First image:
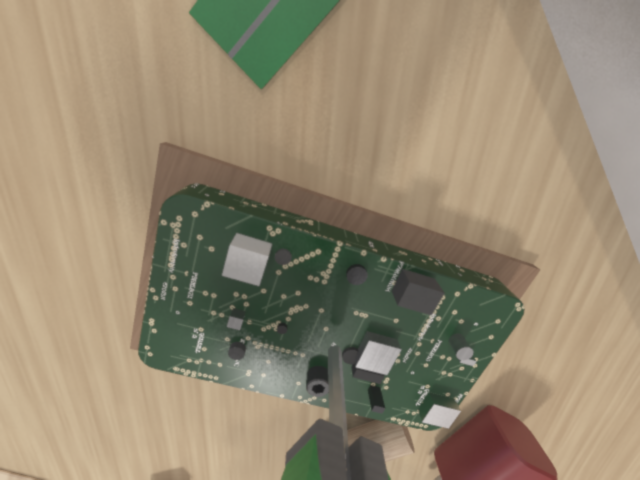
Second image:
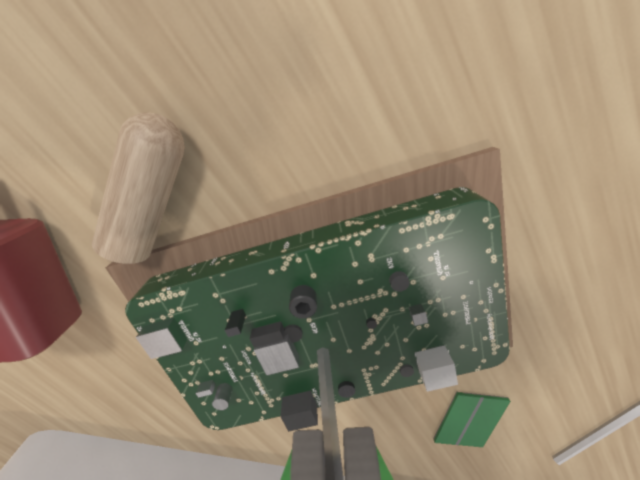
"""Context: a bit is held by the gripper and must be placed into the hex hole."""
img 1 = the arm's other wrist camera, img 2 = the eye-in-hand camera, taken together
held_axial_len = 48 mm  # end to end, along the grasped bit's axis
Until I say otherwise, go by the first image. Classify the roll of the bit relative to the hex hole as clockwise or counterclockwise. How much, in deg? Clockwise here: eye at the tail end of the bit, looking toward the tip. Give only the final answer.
clockwise, 14.0 deg
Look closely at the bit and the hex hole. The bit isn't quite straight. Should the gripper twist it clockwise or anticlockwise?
anticlockwise
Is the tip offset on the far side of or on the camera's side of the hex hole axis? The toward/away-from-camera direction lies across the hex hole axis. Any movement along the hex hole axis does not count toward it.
camera's side
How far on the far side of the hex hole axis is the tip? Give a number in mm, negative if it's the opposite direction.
-16.0
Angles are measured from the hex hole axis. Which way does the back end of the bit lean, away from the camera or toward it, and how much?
Toward the camera, 1.5 degrees.
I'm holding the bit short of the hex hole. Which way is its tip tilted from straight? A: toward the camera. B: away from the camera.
B
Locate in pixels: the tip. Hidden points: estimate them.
(334, 349)
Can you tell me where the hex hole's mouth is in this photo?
(318, 388)
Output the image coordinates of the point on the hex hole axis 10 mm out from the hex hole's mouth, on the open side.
(318, 417)
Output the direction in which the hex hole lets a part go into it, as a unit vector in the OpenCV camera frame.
[-0.02, -0.40, 0.92]
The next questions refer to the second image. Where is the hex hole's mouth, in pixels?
(302, 308)
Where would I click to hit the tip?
(322, 351)
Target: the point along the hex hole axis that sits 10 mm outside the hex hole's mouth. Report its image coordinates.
(301, 332)
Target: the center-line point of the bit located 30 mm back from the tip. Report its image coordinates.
(332, 454)
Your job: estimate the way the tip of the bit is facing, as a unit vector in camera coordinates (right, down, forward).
[-0.06, -0.42, 0.90]
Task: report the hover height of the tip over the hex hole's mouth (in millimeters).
0.2 mm
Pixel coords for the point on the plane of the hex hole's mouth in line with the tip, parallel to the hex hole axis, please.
(322, 351)
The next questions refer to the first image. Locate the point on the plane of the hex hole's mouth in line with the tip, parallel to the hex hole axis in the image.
(334, 349)
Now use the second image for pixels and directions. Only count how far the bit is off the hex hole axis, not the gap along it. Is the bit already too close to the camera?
No
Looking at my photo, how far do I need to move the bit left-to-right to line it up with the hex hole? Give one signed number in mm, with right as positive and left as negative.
-5.8 mm
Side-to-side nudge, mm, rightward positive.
-5.8 mm
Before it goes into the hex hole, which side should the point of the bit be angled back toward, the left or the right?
It should be angled back toward the right.
